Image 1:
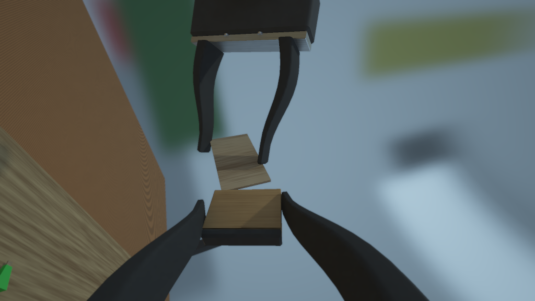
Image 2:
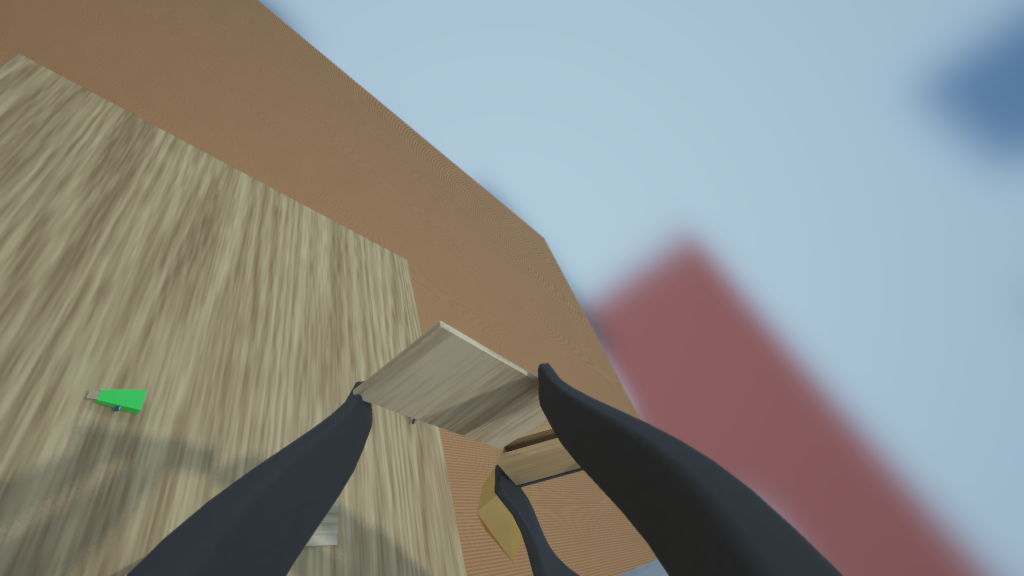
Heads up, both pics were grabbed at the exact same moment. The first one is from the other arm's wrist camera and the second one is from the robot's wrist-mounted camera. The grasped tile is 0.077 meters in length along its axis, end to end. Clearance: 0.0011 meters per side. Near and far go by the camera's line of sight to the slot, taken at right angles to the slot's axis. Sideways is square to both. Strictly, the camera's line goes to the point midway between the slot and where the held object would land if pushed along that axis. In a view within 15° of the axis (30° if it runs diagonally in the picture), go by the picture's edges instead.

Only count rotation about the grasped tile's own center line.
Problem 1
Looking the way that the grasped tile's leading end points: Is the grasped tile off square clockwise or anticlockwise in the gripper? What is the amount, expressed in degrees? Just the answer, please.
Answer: Anticlockwise, 7 deg
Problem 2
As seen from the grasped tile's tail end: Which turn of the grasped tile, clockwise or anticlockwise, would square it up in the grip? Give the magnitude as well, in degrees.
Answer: Clockwise, 7 deg
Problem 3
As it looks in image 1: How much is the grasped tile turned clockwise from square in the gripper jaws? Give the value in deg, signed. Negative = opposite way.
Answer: 7
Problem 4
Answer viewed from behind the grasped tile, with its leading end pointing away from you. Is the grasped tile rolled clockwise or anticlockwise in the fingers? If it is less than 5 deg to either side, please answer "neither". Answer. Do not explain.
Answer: Anticlockwise
